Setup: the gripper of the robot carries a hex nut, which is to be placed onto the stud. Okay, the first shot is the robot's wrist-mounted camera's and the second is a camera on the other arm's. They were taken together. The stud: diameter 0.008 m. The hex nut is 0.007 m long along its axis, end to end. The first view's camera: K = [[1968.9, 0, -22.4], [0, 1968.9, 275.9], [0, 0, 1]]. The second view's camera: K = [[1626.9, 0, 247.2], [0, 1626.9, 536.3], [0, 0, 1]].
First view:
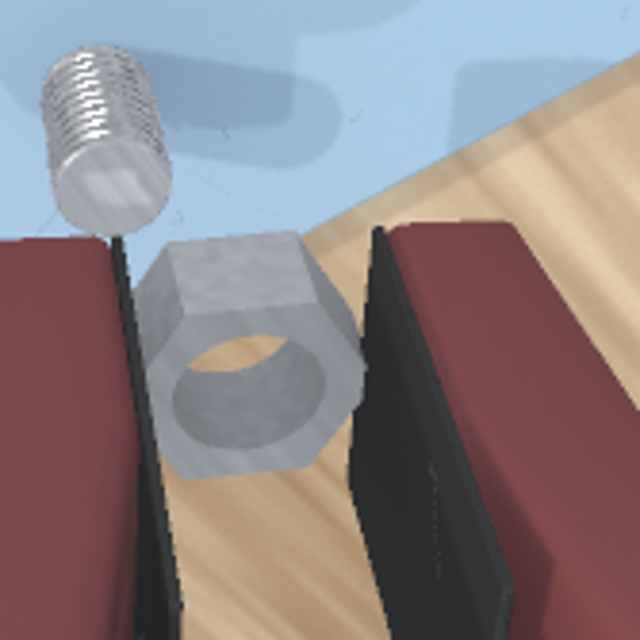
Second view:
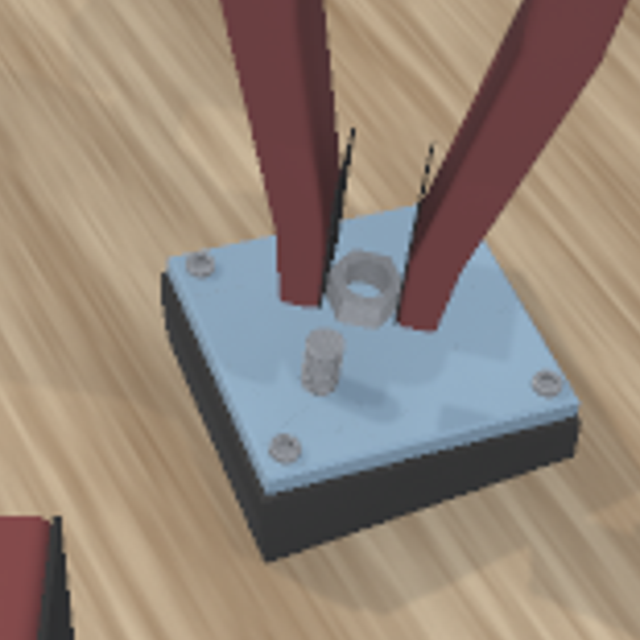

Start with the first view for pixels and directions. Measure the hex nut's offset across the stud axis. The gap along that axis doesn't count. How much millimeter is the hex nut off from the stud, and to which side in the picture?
5.3 mm to the right
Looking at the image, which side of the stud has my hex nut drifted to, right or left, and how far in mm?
Right, 5.3 mm
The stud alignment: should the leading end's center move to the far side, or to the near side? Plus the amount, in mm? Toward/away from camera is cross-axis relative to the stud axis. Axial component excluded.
1.3 mm to the near side
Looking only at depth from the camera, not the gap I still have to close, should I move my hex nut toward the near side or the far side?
Toward the near side.
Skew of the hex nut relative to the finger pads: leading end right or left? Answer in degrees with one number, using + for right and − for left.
-3
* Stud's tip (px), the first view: [113, 190]
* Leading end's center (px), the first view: [226, 317]
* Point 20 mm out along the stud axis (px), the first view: [147, 383]
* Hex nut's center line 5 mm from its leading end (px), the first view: [242, 373]
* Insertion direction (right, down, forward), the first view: [-0.04, -0.58, 0.81]
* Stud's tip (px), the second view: [325, 341]
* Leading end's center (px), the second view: [361, 300]
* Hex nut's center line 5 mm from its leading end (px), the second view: [365, 284]
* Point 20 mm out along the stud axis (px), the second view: [337, 272]
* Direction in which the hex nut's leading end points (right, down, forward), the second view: [-0.10, 0.50, 0.86]
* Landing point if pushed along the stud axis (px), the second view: [352, 348]
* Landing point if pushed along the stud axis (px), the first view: [196, 189]
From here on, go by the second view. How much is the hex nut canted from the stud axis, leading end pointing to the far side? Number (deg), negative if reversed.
+3
